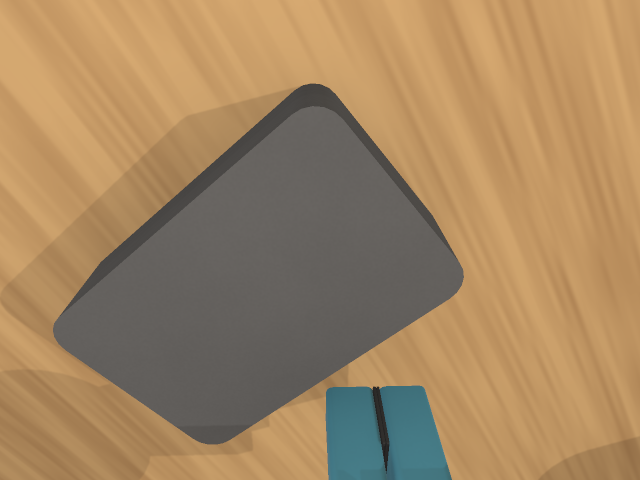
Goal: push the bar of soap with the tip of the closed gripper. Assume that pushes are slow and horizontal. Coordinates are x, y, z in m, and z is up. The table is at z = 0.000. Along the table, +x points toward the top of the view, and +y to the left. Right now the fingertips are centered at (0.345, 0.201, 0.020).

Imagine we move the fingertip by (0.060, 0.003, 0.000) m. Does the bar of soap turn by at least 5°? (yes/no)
yes
